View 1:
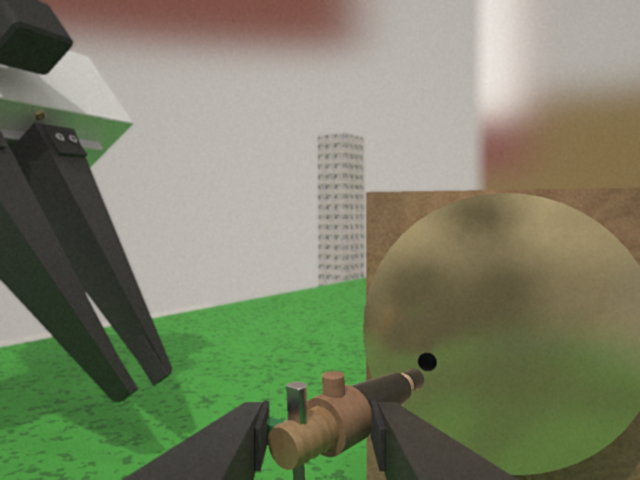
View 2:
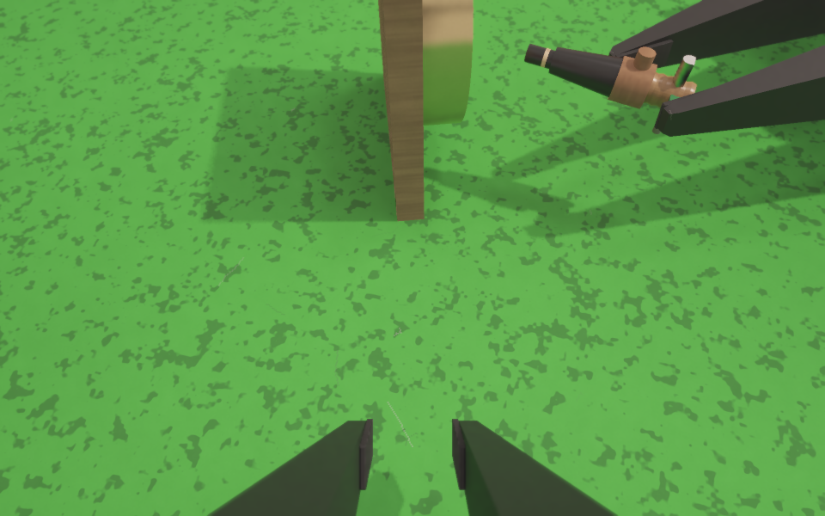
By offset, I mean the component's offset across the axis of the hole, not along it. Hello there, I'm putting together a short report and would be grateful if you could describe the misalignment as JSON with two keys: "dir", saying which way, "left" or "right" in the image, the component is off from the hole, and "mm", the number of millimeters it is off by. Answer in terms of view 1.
{"dir": "left", "mm": 1.5}
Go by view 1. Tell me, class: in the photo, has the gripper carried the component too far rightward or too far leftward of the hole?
It has carried it too far leftward.
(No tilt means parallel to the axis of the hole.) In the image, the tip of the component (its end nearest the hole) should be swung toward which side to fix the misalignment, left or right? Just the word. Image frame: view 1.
left
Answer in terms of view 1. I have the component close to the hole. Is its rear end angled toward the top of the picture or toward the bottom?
Bottom
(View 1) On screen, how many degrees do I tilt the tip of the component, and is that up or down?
4.6°, down
